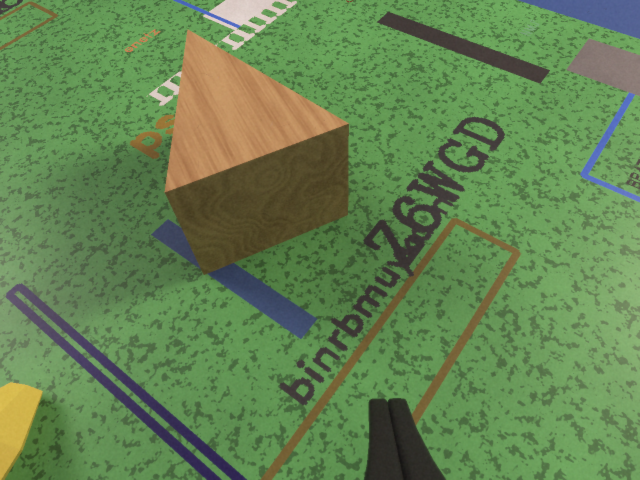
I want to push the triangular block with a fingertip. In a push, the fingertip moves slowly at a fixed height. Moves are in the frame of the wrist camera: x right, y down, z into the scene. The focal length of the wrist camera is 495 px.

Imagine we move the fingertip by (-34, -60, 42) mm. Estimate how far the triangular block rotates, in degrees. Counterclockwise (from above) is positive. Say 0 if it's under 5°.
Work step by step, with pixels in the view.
The push goes from (387, 408) to (256, 167).
In the view, it goes mostly up.
The center of mass is at (244, 158). Projected to the push's height, it's at (241, 145).
The push's line passes through the center of mass.
Pushing up, through the center of mass, slides it with almost no turn.
Answer: 0
